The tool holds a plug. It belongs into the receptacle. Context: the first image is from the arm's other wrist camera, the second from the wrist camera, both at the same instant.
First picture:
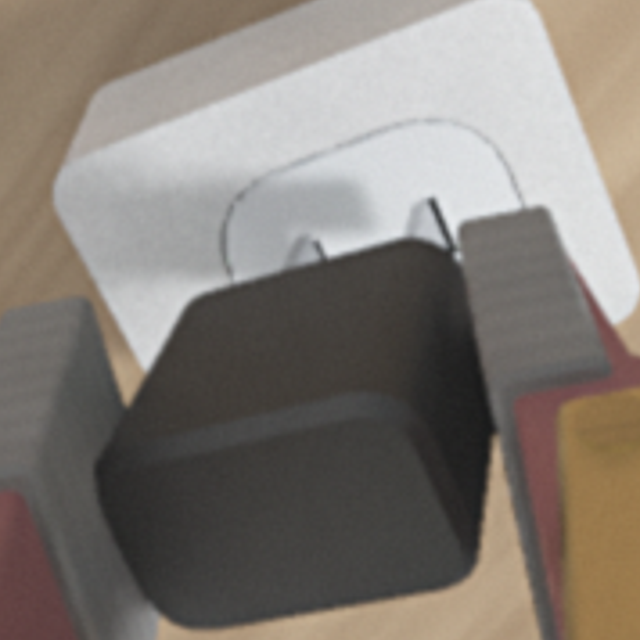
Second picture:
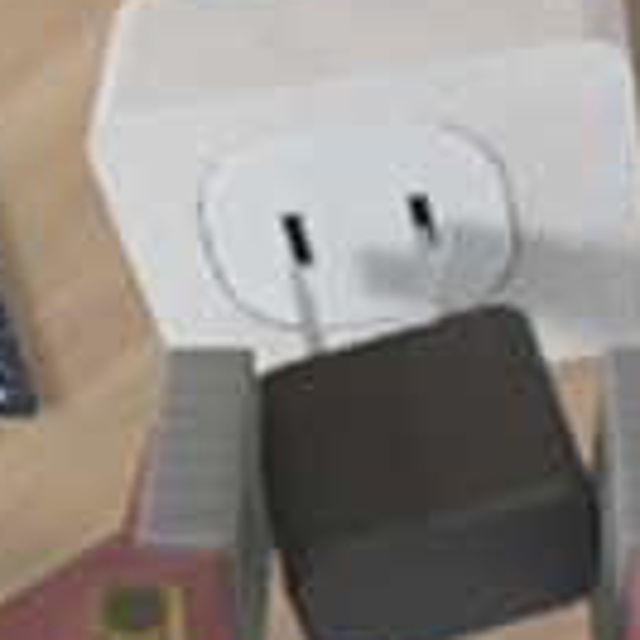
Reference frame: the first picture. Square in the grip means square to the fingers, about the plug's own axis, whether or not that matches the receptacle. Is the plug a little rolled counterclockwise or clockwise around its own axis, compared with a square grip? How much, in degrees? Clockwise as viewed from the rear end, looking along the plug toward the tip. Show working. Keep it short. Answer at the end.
Across its tip, its midline runs from [309, 261] to [439, 225]
Square in the fingers, that would run from [305, 250] to [443, 237]
So it's rolled about 11° counterclockwise
Answer: 11 degrees counterclockwise
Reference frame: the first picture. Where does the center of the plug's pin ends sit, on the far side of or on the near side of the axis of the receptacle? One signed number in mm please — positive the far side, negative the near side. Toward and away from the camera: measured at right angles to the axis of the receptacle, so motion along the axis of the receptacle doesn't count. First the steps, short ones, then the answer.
The first picture: tip at [373, 243], receptacle at [378, 249]
The second picture: tip at [362, 267], receptacle at [359, 231]
Let g be the gap along the axis, d the offset away from the first picture's camera, and s the offset to the right in the first picture
s ≈ -0.5 mm
In the first picture it looks -0.6 mm out along the axis: 0.48 g + 0.88 d = -0.6
In the second picture it looks 3.5 mm out along the axis: 0.63 g - 0.77 d - 0.04 s = 3.5
Solving: g = 2.8 mm, d = -2.2 mm
Answer: -2.2
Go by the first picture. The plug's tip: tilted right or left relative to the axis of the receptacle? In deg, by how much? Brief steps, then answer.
Tip at [373, 243]
30 mm back along its center line: [308, 432]
If it were straight, that would be at [389, 427]
The difference has a component of 81.1 px left
At about 12.85 px/mm, that's 81.1 / 12.85 = 6.3 mm
Its rear end leans asin(6.3 / 30) = 12° that way, so its tip points right
Answer: 12 degrees right
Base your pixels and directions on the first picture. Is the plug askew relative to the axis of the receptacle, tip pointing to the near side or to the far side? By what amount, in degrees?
1 degree to the near side
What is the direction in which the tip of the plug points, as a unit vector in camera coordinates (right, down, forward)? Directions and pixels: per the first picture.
[0.21, -0.37, 0.91]
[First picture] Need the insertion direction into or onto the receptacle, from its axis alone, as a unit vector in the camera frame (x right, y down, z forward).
[0.00, -0.35, 0.94]
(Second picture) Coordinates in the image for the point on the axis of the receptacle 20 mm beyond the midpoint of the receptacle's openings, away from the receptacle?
[353, 371]
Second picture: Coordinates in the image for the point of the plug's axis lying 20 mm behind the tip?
[402, 409]
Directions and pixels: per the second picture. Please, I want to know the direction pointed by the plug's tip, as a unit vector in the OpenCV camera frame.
[-0.21, -0.73, 0.65]
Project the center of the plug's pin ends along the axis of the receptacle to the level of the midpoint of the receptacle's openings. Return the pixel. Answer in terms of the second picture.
[363, 249]
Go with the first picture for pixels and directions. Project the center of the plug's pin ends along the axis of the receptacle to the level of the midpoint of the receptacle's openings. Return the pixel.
[371, 230]
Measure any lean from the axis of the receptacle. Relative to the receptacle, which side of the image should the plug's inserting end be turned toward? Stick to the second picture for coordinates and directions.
Right
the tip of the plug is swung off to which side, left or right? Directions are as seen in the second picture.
left
